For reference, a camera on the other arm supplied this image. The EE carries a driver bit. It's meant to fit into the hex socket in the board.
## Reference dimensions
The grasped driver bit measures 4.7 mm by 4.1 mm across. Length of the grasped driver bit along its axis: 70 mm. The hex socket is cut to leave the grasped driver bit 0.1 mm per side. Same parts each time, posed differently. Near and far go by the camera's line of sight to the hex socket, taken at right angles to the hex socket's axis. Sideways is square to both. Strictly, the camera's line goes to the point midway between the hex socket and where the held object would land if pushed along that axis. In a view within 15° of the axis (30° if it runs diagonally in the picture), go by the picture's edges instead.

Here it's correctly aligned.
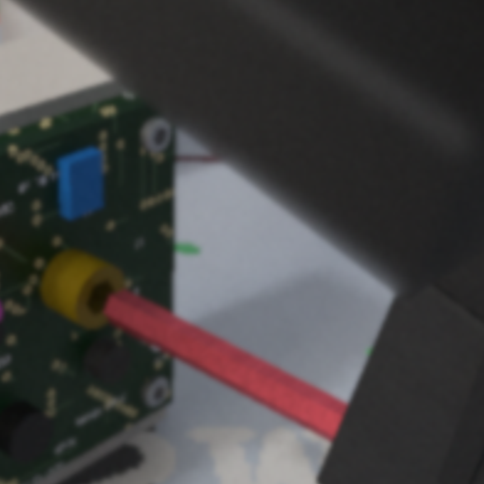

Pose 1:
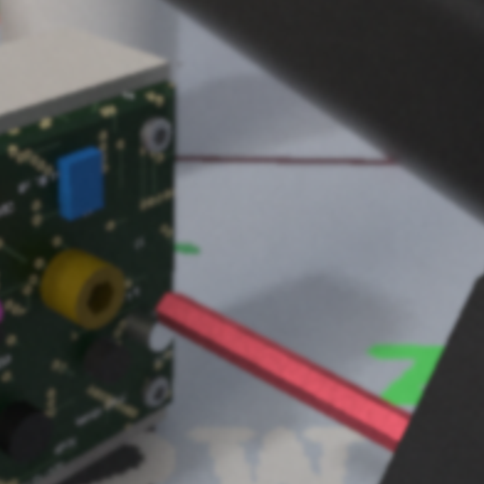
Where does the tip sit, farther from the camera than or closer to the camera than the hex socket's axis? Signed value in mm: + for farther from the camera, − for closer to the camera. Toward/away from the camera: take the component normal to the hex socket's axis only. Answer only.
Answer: 1.6
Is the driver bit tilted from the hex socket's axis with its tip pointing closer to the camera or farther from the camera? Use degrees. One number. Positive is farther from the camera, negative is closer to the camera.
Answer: 1
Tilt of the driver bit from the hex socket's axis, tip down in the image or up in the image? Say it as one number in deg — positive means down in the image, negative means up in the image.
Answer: -1
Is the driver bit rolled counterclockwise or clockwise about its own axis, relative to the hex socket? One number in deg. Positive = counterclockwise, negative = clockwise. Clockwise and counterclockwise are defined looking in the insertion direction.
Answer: -18
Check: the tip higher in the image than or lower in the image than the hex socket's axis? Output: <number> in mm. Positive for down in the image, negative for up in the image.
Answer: -2.8
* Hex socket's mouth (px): (100, 297)

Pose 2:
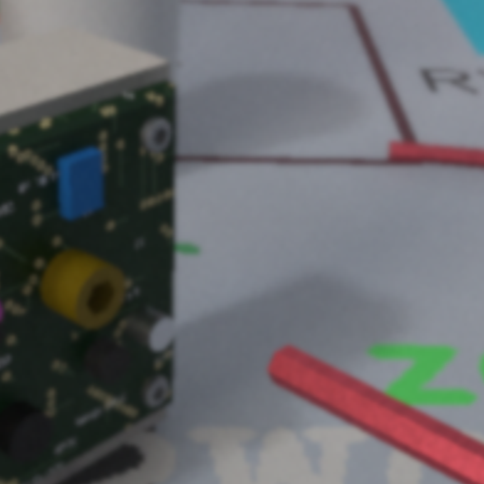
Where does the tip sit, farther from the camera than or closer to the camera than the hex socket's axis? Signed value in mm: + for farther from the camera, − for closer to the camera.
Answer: -2.4
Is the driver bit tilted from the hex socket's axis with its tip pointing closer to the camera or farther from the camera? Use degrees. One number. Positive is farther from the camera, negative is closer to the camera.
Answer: 1
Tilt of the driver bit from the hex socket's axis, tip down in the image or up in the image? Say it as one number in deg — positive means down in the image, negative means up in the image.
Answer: -1
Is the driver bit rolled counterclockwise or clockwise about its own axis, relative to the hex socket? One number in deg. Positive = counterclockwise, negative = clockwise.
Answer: -3
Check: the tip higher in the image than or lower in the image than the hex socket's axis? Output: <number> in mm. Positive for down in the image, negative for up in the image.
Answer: -2.9
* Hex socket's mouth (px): (100, 297)

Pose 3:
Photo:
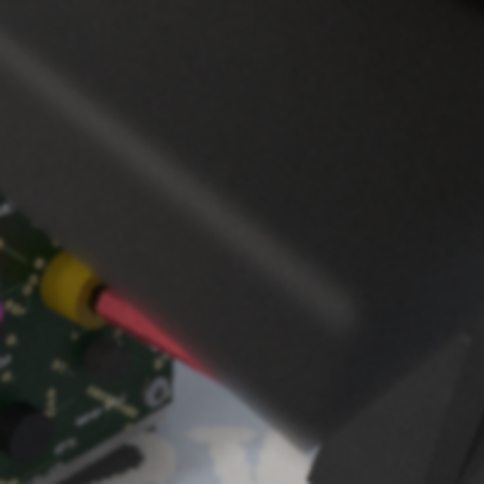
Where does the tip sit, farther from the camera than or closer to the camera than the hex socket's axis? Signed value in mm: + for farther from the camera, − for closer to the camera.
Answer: 0.1
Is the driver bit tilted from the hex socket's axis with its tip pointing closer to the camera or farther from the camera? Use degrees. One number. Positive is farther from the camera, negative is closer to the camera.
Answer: 0
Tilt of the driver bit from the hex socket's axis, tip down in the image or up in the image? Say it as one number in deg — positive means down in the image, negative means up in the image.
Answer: 0
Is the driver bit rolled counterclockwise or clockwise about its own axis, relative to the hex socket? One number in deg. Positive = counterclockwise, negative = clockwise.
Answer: 0
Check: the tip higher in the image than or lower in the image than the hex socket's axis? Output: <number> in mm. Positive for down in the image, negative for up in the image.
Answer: 0.1
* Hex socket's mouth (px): (100, 297)

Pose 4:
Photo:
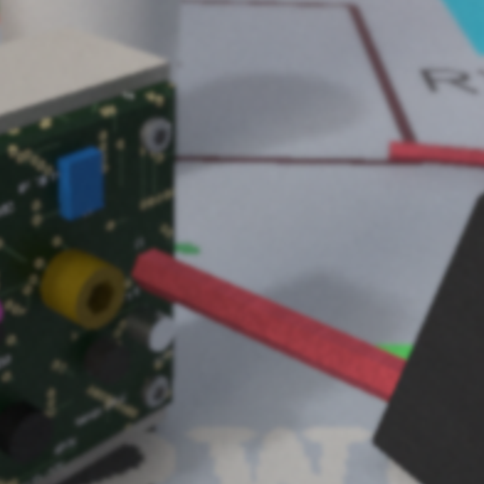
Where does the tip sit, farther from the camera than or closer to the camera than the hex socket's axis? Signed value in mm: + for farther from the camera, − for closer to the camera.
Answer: -9.4
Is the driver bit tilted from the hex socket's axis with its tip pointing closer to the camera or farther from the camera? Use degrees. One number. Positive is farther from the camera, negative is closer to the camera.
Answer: 2
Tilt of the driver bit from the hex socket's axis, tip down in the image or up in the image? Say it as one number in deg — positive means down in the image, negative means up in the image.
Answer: 1
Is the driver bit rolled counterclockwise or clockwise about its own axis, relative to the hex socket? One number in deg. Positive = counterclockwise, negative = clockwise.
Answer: 2
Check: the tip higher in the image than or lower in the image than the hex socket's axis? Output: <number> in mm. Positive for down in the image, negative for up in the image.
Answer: -5.7
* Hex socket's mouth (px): (100, 297)

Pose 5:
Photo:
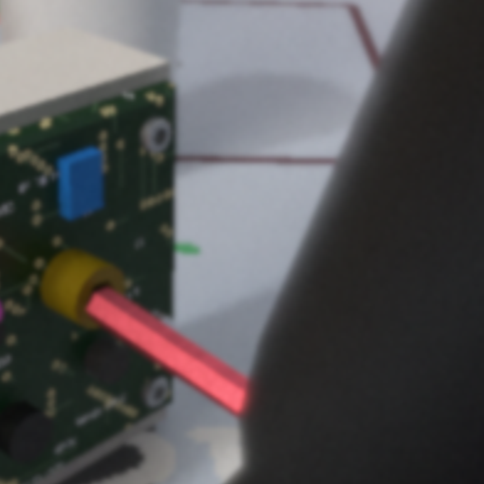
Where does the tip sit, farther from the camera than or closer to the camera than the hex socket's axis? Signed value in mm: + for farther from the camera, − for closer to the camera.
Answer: -0.8
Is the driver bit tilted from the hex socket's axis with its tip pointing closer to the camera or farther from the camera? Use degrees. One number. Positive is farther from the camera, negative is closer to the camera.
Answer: -9
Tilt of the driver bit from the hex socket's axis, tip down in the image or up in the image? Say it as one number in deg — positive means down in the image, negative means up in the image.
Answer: -5
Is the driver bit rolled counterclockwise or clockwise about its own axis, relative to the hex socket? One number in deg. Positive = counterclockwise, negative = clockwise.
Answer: -2
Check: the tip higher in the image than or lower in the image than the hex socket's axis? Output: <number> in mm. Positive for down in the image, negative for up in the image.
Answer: 0.7
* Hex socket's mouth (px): (100, 297)

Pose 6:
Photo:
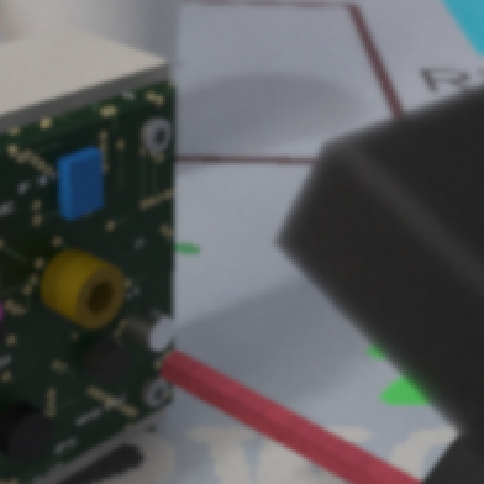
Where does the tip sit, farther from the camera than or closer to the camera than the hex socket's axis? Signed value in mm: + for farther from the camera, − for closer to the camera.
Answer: 8.8
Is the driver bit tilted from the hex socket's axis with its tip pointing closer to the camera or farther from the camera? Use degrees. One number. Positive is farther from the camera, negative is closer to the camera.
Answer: 0
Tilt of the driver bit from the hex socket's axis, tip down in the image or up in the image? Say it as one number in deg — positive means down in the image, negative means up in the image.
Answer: 0
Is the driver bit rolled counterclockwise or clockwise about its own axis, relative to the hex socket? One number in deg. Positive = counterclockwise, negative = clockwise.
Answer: 15
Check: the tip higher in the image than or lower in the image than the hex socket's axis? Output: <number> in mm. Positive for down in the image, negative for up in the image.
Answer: 3.4
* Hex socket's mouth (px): (100, 297)

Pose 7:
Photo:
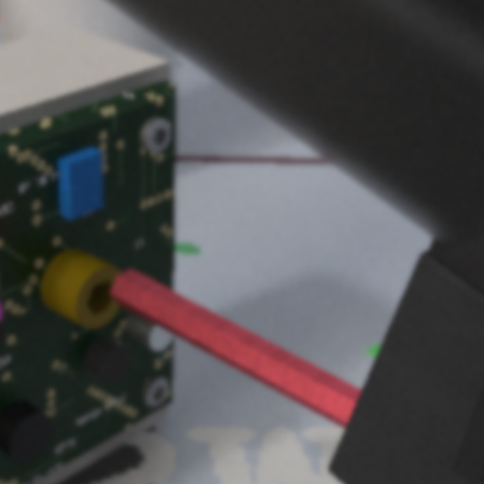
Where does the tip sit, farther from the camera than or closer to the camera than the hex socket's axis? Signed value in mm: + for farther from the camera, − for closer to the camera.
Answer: -2.3
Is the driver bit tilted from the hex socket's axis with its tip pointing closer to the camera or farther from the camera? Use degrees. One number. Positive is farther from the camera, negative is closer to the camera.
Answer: -2
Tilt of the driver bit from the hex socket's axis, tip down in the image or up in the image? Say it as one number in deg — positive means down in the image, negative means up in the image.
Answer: -1
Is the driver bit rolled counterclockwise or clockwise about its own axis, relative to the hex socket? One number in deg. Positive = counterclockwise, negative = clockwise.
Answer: 0
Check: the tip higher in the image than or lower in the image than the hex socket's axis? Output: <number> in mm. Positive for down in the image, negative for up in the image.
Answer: -2.6
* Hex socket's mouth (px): (100, 297)
